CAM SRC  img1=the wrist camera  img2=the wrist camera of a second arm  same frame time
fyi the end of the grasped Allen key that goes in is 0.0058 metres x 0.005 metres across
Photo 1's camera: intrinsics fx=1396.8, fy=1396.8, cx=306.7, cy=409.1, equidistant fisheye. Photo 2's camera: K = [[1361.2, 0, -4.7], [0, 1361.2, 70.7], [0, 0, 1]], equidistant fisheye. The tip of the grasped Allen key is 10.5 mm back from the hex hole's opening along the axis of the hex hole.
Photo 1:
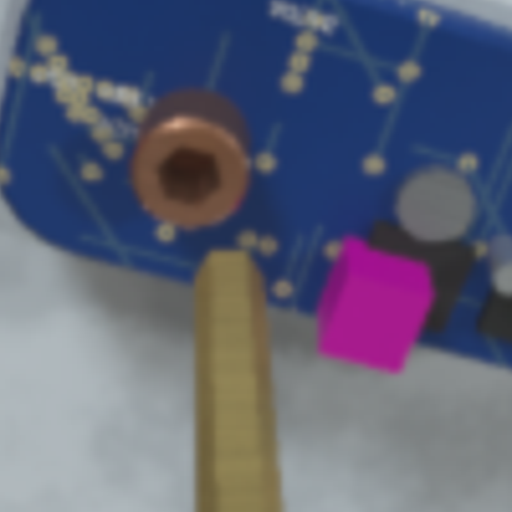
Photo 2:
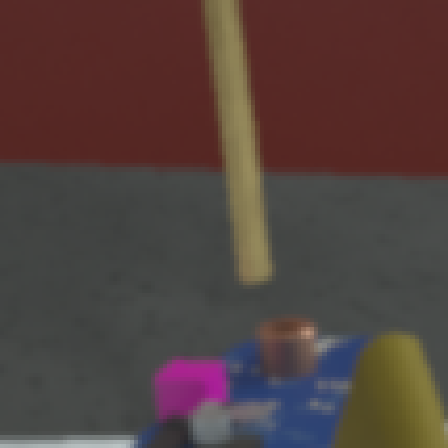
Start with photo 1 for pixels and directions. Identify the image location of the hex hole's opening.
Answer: [189, 176]
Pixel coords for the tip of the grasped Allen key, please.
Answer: [228, 275]
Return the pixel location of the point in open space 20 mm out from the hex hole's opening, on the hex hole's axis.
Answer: [175, 289]
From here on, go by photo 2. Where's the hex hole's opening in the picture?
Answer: [285, 327]
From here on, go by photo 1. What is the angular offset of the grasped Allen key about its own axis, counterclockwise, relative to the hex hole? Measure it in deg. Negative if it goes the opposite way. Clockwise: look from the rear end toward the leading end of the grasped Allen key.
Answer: +16
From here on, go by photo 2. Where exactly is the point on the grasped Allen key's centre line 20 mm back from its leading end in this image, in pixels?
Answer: [242, 166]
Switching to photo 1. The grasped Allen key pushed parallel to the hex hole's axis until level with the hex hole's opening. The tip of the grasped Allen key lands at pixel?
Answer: [231, 218]
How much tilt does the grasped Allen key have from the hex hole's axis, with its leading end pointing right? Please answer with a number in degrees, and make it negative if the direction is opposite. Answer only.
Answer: -3
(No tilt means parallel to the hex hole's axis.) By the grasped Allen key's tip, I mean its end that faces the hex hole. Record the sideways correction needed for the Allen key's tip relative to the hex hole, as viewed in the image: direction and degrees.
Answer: Right, 3°
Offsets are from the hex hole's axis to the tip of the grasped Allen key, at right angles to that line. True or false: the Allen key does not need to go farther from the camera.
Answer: True
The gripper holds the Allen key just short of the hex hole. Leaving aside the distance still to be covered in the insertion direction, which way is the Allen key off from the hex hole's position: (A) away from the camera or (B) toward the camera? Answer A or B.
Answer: A
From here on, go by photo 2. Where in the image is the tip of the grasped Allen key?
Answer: [255, 278]
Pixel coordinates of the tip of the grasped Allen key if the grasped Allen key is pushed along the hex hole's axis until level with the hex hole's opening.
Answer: [261, 336]
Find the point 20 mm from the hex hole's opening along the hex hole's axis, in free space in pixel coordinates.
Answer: [275, 217]
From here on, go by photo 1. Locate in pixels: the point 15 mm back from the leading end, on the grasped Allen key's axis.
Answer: [233, 377]
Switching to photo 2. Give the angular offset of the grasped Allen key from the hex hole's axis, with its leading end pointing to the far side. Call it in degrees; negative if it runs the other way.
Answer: +3
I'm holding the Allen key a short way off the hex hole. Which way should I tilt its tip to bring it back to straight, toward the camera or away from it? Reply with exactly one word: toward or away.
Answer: toward
